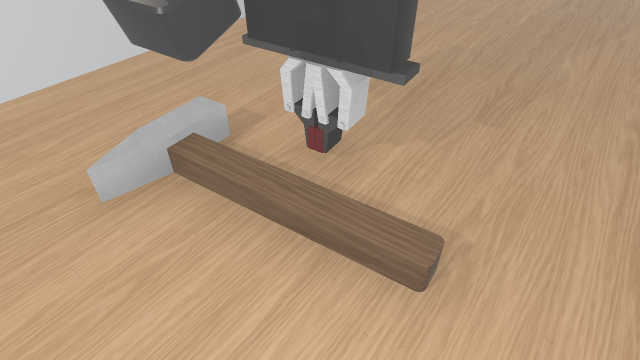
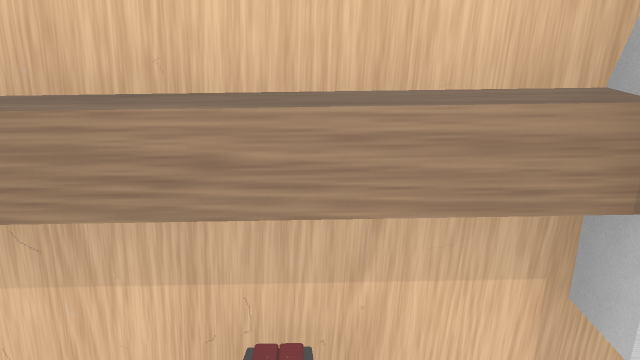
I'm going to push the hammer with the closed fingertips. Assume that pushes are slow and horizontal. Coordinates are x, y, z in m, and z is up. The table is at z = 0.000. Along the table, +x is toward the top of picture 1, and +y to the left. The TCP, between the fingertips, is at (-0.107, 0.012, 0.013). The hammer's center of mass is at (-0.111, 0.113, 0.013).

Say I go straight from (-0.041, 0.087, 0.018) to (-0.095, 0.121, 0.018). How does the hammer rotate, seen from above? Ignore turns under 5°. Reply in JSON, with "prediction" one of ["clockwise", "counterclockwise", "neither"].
{"prediction": "counterclockwise"}
